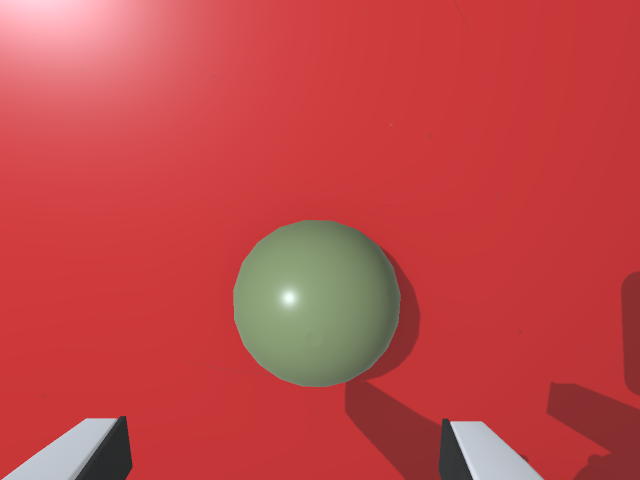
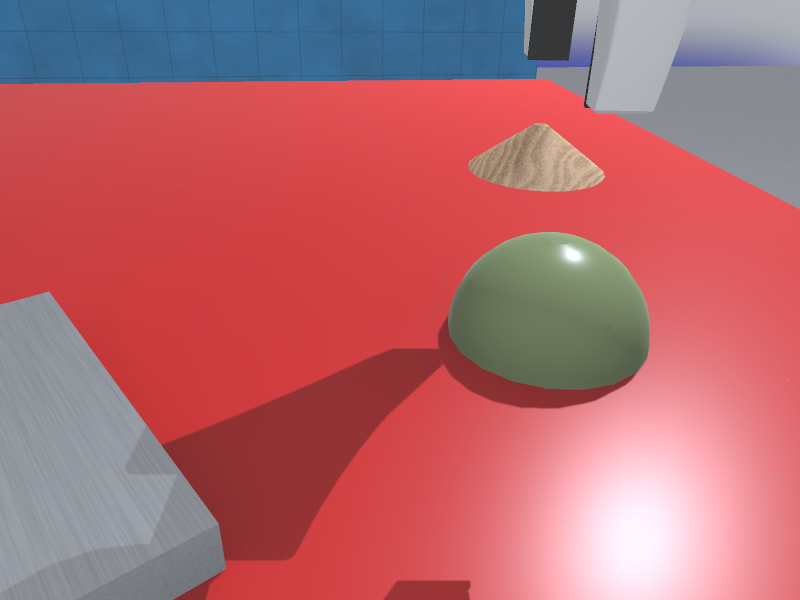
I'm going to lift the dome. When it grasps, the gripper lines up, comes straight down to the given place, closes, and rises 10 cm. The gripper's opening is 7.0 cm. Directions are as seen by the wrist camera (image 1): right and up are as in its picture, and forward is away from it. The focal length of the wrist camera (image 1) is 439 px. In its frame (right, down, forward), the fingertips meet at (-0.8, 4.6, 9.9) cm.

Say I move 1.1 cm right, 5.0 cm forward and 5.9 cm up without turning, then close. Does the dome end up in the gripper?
No
